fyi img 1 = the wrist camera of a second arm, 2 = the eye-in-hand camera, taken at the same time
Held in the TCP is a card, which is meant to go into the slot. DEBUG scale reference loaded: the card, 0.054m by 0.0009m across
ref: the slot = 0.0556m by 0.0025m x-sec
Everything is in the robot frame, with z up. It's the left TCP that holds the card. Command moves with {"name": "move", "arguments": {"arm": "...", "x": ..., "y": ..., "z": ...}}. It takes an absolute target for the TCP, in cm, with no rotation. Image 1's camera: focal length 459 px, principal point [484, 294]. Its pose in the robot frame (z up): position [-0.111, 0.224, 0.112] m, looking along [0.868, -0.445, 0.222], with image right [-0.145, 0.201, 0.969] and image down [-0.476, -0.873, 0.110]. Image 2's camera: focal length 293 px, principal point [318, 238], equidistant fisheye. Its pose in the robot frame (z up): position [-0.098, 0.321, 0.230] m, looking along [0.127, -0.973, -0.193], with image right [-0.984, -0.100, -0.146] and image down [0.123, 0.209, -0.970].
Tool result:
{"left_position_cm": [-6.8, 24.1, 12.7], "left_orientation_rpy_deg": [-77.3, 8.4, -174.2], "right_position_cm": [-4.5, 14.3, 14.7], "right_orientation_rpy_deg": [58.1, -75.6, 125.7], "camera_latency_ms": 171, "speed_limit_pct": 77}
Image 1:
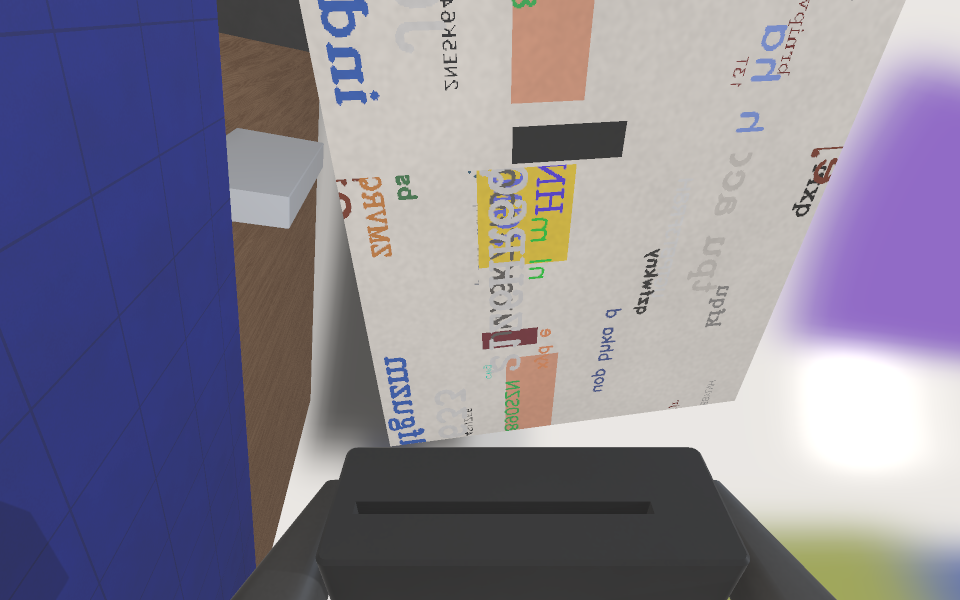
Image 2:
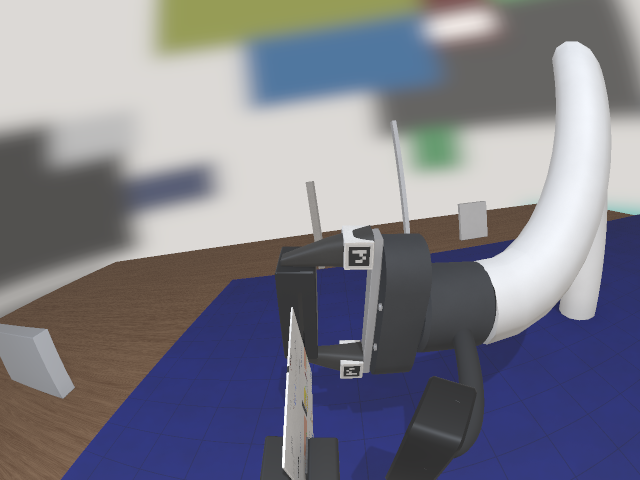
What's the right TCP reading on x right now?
-4.5
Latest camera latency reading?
171 ms
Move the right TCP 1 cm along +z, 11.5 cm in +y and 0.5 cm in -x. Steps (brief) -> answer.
Now at [-4.5, 14.3, 14.7]
Move by [-0.5, 11.5, 1.0]
x: -4.5 - 0.5 = -5.0
y: 14.3 + 11.5 = 25.8
z: 14.7 + 1.0 = 15.7
So: {"name": "move", "arguments": {"arm": "right", "x": -5.0, "y": 25.8, "z": 15.7}}
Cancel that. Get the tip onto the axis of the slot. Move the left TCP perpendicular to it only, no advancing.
{"name": "move", "arguments": {"arm": "left", "x": -6.5, "y": 23.9, "z": 11.8}}
